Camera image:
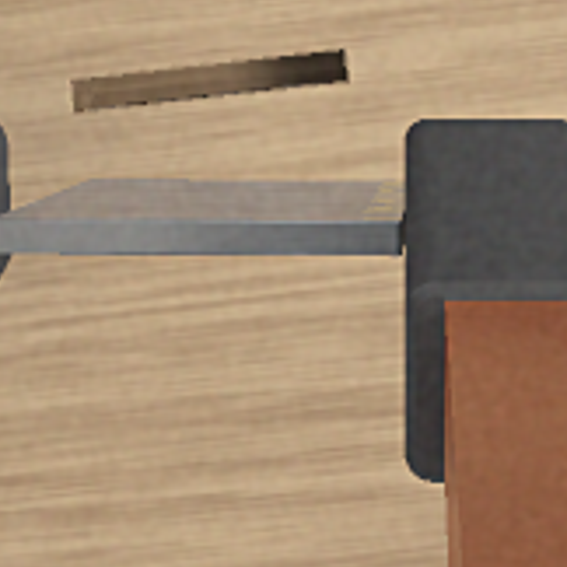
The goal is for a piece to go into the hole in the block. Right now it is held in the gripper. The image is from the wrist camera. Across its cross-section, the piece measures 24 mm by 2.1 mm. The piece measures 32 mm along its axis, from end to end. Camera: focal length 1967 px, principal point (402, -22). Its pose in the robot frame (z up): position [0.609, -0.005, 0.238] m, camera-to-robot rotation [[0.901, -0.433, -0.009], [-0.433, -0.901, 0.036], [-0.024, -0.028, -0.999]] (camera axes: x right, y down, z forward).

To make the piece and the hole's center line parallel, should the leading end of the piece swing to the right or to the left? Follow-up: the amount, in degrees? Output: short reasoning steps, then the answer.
Leading end at (251, 193)
30 mm back along its center line: (200, 234)
If it were straight, that would be at (200, 234)
The difference has a component of 0.0 px to the right
At about 16.78 px/mm, that's 0.0 / 16.78 = 0.0 mm
Its back end leans asin(0.0 / 30) = 0° that way
Answer: 0°
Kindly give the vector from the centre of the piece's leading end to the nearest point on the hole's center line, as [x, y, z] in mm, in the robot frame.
[-2.8, 9.9, 0.0]
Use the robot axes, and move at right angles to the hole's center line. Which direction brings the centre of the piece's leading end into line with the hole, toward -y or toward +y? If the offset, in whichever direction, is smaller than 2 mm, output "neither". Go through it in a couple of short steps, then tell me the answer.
Move to the right ≈ -6.9 mm, along [0.90, -0.43, 0.00]
Move toward the bottom of the picture ≈ -7.7 mm, along [-0.43, -0.90, 0.00]
y: -6.9 × -0.43 + -7.7 × -0.9 = 9.9 mm
Answer: +y
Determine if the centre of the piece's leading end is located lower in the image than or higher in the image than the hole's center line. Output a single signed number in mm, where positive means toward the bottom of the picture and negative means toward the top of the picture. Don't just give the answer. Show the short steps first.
Leading end at (251, 193), hole at (208, 80)
Gap along the axis ≈ 29.3 mm
Pushed straight in, it lands at (284, 167)
Its miss has a component of 86.1 px toward the bottom of the picture
Scale that way ≈ 11.17 px/mm
Offset = 86.1 / 11.17 = 7.7 mm
Answer: 7.7
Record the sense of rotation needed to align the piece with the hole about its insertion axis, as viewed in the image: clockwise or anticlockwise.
anticlockwise
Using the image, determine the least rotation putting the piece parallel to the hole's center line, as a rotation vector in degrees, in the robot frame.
[0, 0, 0]
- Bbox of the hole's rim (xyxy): [69, 49, 347, 112]
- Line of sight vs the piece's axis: 7°
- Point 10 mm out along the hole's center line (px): (193, 83)
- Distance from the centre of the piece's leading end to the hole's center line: 10.3 mm
